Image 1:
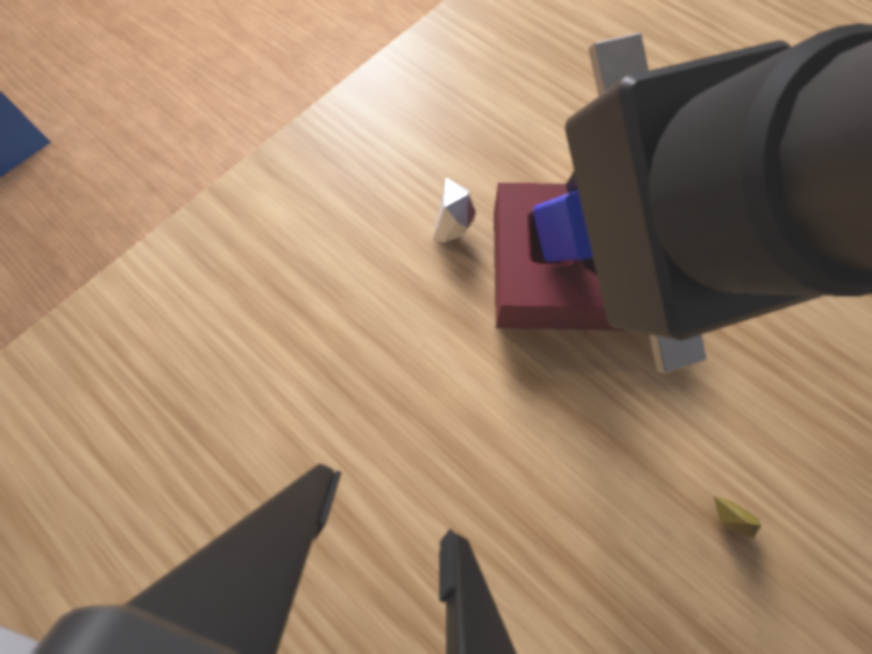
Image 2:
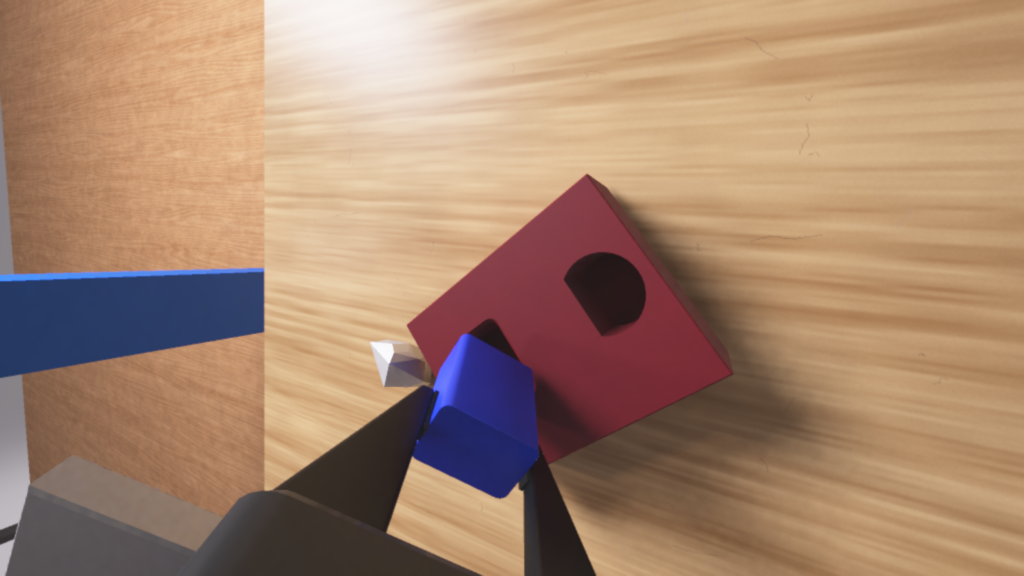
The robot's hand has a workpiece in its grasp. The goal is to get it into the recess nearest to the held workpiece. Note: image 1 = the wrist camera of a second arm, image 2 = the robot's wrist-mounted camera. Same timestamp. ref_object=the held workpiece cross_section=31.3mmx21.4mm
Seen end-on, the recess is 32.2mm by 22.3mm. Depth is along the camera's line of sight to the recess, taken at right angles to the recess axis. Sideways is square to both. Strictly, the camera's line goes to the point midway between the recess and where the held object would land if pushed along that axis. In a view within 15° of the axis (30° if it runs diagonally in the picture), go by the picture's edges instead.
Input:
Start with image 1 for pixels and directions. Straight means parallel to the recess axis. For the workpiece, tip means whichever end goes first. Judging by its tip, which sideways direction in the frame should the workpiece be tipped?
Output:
Right

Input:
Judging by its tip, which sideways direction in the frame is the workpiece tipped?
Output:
Left

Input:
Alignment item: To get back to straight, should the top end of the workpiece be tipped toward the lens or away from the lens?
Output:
The top end should be tipped 22° away from the lens.

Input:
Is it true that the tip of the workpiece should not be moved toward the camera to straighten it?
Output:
No

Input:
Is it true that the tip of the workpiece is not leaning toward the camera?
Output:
Yes

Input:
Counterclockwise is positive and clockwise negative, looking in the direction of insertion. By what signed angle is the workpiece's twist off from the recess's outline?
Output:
+19°

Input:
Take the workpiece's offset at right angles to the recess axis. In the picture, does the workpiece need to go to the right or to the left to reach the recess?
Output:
It needs to go to the left.

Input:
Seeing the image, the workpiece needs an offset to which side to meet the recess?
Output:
The left

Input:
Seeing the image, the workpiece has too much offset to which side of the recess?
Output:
The right
